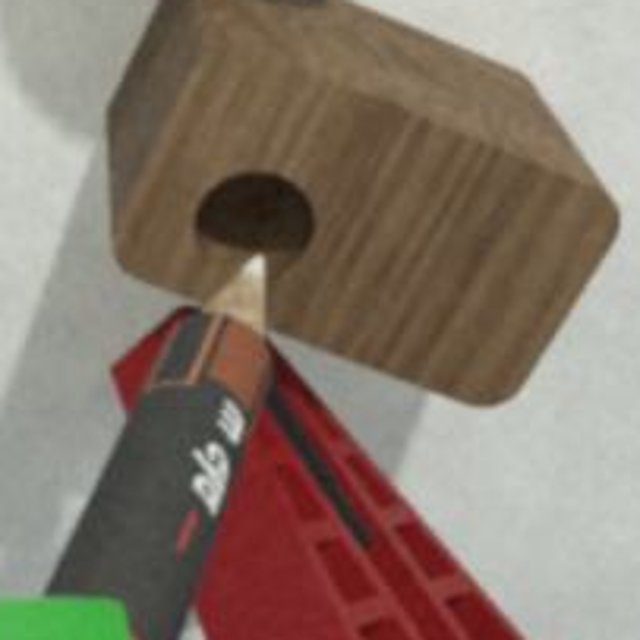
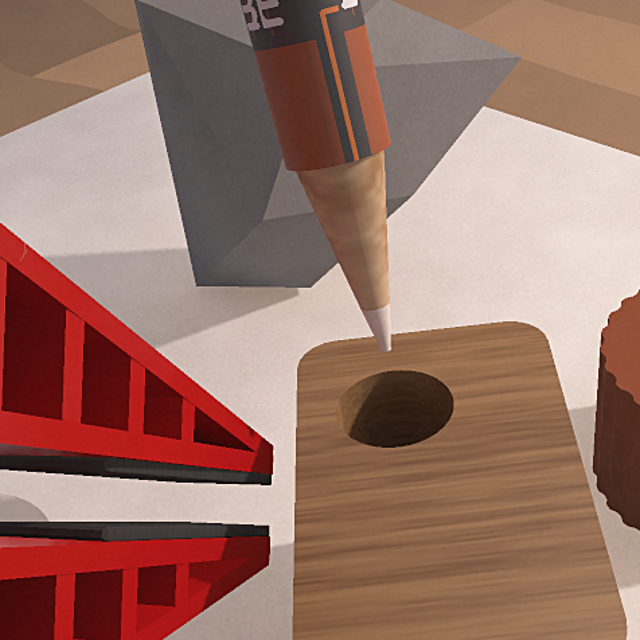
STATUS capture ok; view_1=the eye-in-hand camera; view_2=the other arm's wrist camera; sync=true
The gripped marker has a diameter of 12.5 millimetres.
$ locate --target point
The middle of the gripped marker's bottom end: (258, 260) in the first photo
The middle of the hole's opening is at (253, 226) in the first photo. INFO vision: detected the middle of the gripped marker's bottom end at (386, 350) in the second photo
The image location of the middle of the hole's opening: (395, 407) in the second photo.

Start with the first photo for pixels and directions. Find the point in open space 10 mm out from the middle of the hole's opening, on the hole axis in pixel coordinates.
(262, 263)

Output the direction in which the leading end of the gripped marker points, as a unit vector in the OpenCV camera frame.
[0.29, -0.35, 0.89]

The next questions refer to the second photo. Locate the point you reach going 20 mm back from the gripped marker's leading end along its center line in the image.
(347, 193)

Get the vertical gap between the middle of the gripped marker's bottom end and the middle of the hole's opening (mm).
9.3

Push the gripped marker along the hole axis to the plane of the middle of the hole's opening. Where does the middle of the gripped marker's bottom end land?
(393, 405)

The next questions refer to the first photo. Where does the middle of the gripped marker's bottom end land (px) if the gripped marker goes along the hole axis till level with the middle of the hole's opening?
(250, 226)

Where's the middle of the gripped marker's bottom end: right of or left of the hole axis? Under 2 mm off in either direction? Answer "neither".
neither

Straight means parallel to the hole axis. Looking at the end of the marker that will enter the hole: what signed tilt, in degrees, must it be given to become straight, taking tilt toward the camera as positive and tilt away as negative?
5°
